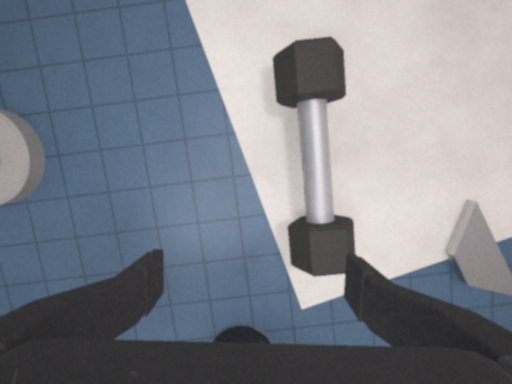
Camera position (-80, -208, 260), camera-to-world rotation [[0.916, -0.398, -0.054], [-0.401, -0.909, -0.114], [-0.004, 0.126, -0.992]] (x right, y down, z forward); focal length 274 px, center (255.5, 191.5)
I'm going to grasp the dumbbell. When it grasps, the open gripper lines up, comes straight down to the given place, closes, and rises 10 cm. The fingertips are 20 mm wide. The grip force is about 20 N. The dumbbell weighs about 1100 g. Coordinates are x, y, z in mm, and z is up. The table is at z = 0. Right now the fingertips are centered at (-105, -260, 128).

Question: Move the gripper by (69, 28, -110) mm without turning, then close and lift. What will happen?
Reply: It's held firmly, and lifts cleanly.
